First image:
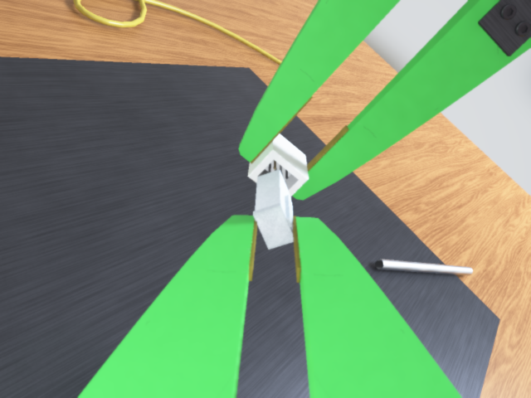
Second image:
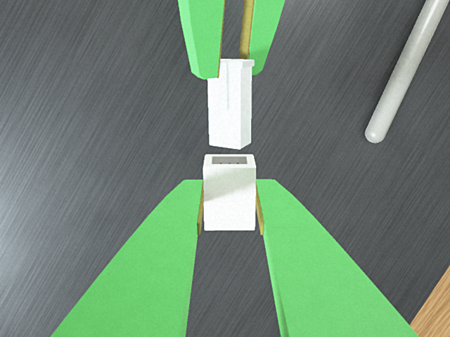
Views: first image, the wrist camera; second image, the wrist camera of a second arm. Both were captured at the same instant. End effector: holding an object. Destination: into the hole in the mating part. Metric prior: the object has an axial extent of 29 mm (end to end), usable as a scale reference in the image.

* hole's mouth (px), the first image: [278, 178]
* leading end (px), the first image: [274, 186]
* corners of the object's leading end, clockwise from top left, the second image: [209, 145], [221, 139], [250, 143], [240, 149]
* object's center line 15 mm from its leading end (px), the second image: [230, 101]
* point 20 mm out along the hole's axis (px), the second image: [229, 103]

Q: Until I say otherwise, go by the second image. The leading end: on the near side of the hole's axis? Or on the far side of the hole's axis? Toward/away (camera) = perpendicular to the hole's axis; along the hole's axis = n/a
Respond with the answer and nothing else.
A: far side

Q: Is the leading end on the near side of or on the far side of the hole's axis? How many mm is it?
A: 1.8 mm to the far side
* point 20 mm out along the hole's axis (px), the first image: [278, 203]

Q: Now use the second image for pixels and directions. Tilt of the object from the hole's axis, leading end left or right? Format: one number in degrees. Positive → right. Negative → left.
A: 0.5
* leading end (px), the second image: [230, 144]
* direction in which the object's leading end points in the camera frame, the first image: [0.01, -0.45, 0.89]
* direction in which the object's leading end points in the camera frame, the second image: [0.01, 0.95, 0.32]

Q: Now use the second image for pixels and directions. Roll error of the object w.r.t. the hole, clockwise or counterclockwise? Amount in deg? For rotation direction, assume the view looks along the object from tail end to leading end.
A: 28.6° clockwise

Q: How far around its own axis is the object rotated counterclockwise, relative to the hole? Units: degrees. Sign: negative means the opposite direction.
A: -28.6

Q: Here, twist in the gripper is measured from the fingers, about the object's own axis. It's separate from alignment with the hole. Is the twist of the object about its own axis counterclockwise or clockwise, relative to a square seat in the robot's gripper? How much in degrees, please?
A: 22.1° counterclockwise
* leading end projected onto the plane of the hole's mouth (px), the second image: [230, 158]
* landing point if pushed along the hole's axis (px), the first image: [274, 180]
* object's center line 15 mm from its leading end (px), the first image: [274, 206]
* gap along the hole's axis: 5.3 mm
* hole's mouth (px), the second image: [229, 160]
